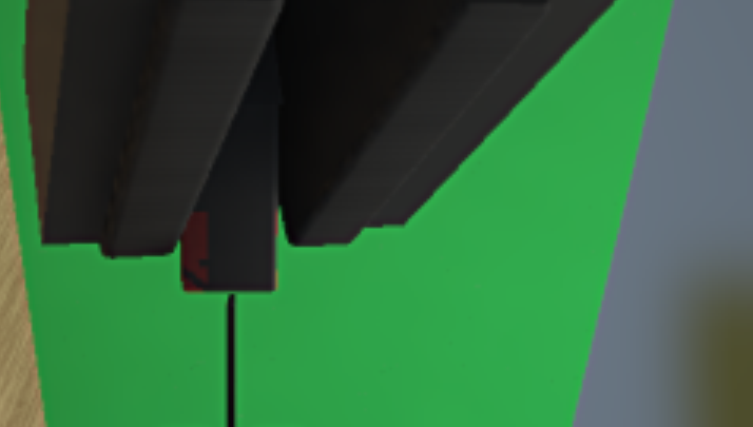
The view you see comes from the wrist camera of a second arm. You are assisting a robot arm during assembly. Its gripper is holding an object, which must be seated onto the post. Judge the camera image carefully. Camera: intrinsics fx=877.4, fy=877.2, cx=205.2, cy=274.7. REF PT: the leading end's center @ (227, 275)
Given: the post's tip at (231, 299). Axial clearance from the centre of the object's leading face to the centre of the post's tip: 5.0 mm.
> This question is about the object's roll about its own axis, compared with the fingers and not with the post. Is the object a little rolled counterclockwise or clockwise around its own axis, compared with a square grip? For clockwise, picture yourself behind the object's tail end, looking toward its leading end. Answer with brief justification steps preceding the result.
Across its leading end, its midline runs from (183, 275) to (272, 275)
Square in the fingers, that would run from (184, 278) to (269, 272)
So it's rolled about 16° clockwise
=> Clockwise

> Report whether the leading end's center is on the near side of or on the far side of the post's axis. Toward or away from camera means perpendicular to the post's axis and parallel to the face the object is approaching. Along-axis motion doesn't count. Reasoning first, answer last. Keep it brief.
Leading end at (227, 275), post at (231, 299)
Gap along the axis ≈ 5.0 mm
Pushed straight on, it lands at (227, 321)
Its miss has a component of 22.4 px to the near side
Scale that way ≈ 2.44 px/mm
Offset = 22.4 / 2.44 = 9.2 mm
=> Near side
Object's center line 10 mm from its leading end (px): (227, 179)
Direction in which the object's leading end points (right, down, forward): [0.01, 0.97, 0.24]
